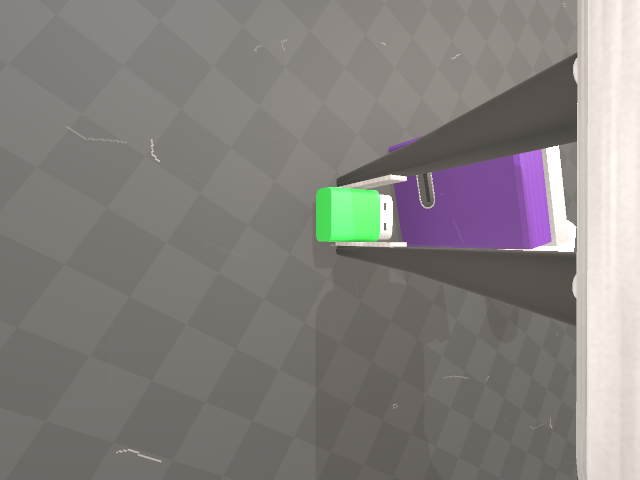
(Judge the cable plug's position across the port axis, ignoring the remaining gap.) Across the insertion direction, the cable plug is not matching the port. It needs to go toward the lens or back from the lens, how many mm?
Toward the lens, 11.8 mm.

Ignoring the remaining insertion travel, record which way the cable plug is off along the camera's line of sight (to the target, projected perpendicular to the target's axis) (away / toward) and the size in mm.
Away, 11.8 mm

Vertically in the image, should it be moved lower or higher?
Higher

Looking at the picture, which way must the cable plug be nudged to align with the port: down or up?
Up

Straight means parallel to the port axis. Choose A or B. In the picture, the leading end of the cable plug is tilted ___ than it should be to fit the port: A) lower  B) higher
A
